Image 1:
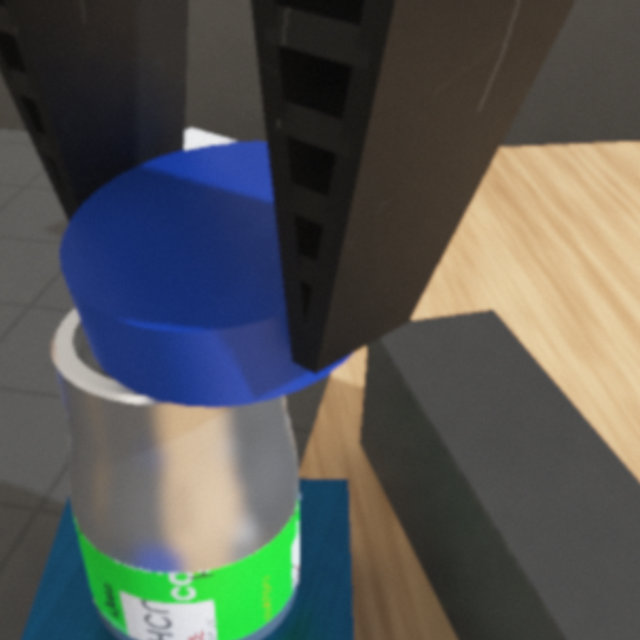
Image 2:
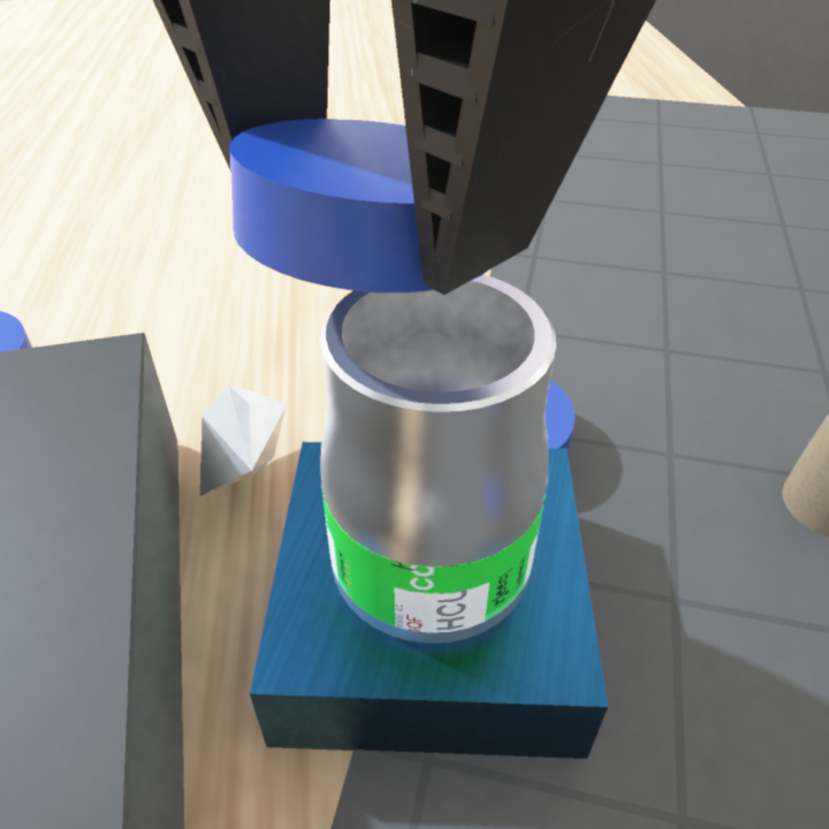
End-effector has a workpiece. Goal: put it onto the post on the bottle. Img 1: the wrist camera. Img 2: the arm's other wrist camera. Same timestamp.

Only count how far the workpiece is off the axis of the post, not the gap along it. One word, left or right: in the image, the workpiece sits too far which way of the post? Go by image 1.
right

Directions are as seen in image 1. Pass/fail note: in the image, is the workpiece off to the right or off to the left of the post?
Off to the right

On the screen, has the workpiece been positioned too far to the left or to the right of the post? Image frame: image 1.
It has been positioned too far to the right.

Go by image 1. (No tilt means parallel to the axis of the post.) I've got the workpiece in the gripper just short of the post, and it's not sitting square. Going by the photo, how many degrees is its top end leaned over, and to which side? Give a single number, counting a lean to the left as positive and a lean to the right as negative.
7°

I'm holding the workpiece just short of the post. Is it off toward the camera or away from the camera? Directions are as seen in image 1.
It's off toward the camera.

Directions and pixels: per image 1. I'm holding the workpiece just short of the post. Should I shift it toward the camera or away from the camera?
I should shift it away from the camera.

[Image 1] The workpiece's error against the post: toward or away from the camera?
Toward

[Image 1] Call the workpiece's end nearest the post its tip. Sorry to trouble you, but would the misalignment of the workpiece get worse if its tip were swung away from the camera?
Yes

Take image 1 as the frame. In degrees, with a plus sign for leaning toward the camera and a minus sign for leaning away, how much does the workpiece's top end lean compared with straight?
+8°
